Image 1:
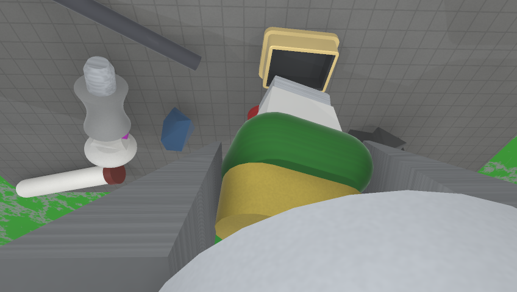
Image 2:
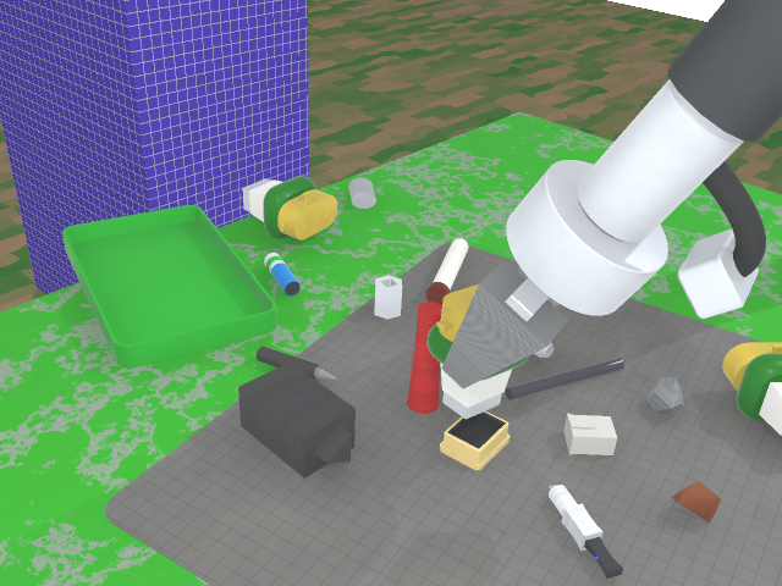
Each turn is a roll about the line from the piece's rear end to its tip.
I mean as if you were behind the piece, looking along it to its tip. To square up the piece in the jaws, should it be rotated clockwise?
no
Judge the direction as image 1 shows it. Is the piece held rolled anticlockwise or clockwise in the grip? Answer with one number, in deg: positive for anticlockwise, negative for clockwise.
-19.8
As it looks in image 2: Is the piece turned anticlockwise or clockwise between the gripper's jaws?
clockwise
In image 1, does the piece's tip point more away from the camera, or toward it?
away
